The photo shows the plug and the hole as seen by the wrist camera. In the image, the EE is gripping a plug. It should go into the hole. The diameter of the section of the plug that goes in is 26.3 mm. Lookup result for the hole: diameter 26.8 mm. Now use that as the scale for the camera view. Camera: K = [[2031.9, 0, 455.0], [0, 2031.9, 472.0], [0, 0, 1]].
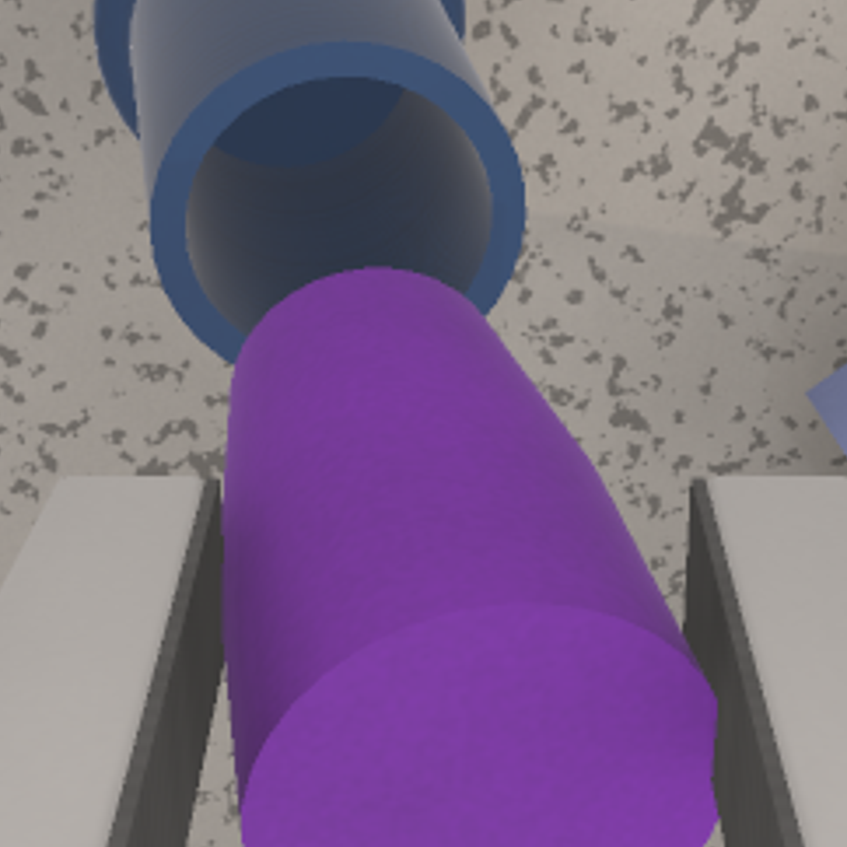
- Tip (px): [368, 391]
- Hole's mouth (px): [340, 224]
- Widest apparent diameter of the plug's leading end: 276 px
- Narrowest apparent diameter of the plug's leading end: 234 px
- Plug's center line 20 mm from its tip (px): [413, 545]
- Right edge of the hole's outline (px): [488, 181]
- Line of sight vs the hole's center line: 25°
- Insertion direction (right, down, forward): [-0.17, -0.51, 0.84]

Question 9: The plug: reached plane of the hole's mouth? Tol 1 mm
No
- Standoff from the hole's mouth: 30 mm
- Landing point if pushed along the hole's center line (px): [321, 224]

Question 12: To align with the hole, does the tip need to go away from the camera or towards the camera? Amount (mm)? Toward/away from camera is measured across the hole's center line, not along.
0 mm

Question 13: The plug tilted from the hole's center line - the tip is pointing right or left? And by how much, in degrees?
0°

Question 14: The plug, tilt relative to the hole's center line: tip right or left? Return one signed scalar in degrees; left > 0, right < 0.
0

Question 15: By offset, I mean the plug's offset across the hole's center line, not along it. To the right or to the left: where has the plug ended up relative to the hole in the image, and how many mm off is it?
To the left, 2 mm

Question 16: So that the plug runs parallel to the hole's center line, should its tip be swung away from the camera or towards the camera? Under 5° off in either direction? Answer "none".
none

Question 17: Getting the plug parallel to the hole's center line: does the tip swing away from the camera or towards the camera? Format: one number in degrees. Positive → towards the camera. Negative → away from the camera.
-2
